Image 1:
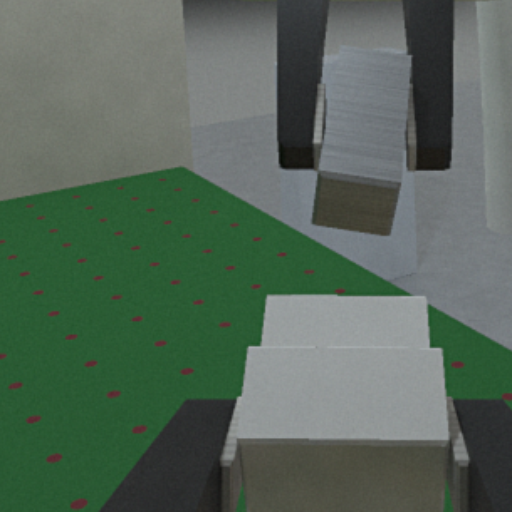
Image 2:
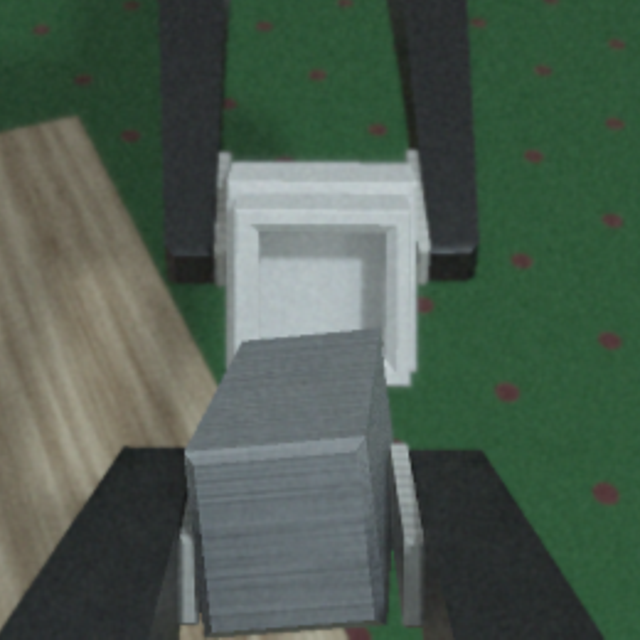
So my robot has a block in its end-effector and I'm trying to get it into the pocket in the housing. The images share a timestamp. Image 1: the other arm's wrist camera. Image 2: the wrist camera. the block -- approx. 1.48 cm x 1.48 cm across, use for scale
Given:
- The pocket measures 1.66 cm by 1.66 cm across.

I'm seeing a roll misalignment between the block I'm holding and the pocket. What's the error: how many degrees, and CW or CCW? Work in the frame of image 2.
7.2° CCW
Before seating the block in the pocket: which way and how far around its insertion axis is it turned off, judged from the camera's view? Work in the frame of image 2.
counterclockwise 7.2°
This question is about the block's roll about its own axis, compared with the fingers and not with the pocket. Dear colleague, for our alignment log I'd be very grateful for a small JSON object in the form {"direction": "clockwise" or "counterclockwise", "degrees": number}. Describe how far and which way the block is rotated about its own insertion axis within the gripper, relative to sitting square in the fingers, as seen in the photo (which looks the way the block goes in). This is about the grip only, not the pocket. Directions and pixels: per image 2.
{"direction": "counterclockwise", "degrees": 7.1}
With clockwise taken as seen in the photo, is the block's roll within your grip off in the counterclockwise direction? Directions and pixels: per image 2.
Yes
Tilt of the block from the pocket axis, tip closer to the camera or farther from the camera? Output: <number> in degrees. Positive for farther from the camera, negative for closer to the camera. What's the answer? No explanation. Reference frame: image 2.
+4.3
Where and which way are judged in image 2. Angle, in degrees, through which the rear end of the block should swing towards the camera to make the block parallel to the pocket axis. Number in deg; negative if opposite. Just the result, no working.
-4.3
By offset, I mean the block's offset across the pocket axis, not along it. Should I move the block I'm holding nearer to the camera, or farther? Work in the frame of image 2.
I should move it nearer.
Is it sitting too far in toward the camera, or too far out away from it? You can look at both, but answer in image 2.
Too far out away from it
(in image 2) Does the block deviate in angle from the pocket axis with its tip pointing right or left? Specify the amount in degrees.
right, 4.8°
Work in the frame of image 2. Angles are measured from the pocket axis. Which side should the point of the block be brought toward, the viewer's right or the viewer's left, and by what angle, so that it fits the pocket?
The viewer's left, 4.8°
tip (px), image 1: (354, 207)
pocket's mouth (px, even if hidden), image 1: (347, 344)
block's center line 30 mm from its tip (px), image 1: (369, 95)
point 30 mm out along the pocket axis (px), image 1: (350, 203)
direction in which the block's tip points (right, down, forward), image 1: [-0.11, 0.61, -0.79]
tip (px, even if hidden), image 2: (319, 402)
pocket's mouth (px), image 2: (322, 298)
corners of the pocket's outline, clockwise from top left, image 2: (258, 234), (387, 235), (386, 363), (257, 362)
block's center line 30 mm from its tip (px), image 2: (292, 509)
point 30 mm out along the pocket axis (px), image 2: (325, 382)
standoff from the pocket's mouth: 30.8 mm
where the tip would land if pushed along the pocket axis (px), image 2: (317, 313)
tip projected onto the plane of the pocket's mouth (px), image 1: (352, 352)
